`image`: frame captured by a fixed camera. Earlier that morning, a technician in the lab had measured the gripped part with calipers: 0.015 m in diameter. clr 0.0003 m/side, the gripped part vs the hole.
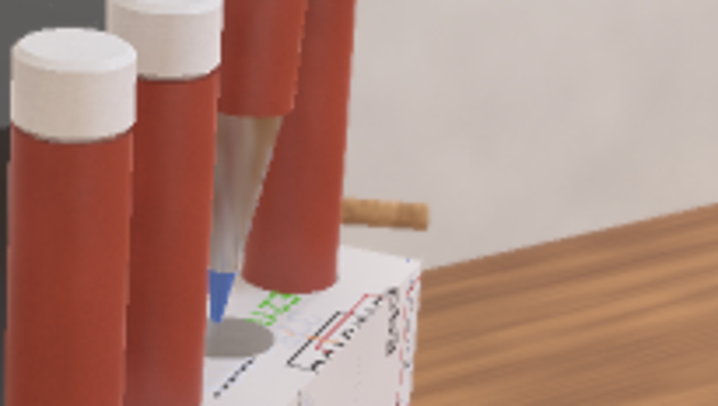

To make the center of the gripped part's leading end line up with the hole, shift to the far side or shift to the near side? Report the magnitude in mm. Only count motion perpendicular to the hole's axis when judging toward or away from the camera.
near side, 1 mm

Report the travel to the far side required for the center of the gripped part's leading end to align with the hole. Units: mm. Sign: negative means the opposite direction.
-1

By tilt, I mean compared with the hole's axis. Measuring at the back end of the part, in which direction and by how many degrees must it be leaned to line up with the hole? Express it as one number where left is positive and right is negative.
+3°

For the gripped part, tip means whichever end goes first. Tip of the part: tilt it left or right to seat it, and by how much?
Right by 3°
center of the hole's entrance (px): (223, 337)
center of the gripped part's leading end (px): (216, 321)
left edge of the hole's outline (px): (170, 334)
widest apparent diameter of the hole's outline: 104 px
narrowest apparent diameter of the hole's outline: 43 px
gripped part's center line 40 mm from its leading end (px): (245, 66)
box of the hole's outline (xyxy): [170, 316, 275, 359]
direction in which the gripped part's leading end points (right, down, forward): [-0.14, 0.93, 0.34]
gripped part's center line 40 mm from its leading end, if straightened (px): (229, 67)
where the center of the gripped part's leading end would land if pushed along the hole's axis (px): (215, 333)
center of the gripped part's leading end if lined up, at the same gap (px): (223, 325)
